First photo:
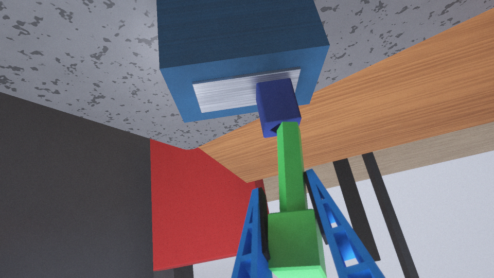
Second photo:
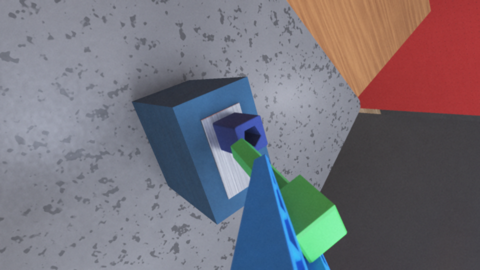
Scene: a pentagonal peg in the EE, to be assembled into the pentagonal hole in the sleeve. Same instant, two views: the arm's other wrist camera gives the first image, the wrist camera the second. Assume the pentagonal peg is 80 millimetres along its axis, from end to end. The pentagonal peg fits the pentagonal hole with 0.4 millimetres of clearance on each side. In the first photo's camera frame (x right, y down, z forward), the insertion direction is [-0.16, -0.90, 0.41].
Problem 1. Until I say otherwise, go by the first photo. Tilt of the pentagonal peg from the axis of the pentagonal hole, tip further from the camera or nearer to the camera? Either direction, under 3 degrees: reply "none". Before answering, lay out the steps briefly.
If it were straight, the pentagonal peg would be seen about 65° from end-on
It's seen about 50° from end-on
Its back end leans 65 - 50 = 15° nearer to the camera, so its tip points further from the camera
Answer: further

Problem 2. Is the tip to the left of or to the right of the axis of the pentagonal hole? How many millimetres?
4.3 mm right

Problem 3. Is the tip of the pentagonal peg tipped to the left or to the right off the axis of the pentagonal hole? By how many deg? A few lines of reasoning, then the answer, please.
Tip at (288, 128)
50 mm back along its center line: (294, 207)
If it were straight, that would be at (310, 213)
The difference has a component of 13.9 px to the left
At about 2.02 px/mm, that's 13.9 / 2.02 = 6.9 mm
Its back end leans asin(6.9 / 50) = 8° that way, so its tip points to the right
Answer: 8 degrees right

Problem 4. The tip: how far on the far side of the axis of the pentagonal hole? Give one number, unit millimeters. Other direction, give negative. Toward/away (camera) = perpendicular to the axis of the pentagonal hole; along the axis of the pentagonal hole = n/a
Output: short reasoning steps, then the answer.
The first photo: tip at (288, 128), pentagonal hole at (281, 128)
The second photo: tip at (240, 148), pentagonal hole at (252, 136)
Let g be the gap along the axis, d the offset away from the first photo's camera, and s the offset to the right in the first photo
s ≈ 4.3 mm
In the first photo it looks 1.0 mm out along the axis: 0.91 g + 0.42 d - 0.01 s = 1.0
In the second photo it looks 9.0 mm across the axis (down is positive): -0.73 d - 0.68 s = 9.0
Solving: g = 8.7 mm, d = -16.3 mm
Answer: -16.3

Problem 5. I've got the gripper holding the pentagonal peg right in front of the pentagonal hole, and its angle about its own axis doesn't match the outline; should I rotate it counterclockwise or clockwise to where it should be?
Rotate it 18° clockwise.

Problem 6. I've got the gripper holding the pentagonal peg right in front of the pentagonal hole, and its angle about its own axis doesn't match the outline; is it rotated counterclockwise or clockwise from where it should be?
It's rotated 18° counterclockwise from where it should be.

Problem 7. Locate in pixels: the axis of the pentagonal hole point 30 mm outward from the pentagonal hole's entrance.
(292, 171)

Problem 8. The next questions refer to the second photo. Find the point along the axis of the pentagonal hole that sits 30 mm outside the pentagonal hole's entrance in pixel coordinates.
(282, 143)

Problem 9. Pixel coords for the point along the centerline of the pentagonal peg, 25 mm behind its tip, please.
(258, 167)

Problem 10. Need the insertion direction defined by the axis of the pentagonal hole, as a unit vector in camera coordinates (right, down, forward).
[-0.57, -0.13, 0.81]

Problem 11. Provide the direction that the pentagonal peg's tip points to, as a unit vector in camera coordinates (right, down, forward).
[-0.41, -0.40, 0.82]

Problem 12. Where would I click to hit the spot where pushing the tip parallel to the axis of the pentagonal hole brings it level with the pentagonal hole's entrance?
(232, 146)

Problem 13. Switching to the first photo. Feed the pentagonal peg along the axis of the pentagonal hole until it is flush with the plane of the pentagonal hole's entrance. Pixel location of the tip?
(285, 115)

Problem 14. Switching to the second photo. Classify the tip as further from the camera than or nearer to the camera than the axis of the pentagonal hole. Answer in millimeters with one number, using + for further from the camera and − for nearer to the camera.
-13.7

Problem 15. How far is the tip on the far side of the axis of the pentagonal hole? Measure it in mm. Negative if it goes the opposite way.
-13.7

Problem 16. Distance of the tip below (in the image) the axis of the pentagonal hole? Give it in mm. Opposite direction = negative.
9.5

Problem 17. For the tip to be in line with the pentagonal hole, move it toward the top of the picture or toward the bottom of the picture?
up
